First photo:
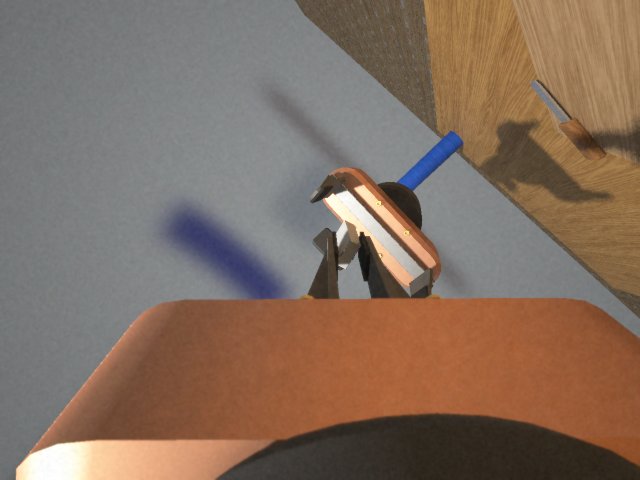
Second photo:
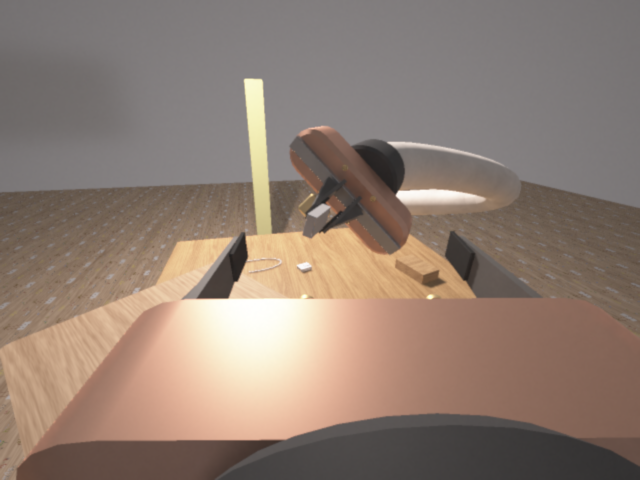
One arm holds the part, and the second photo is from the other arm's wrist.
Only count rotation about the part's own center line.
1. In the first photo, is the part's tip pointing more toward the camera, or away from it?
Away
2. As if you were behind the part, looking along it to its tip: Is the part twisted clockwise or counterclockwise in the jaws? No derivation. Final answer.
Clockwise
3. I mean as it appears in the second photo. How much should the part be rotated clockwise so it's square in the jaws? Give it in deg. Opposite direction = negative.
28
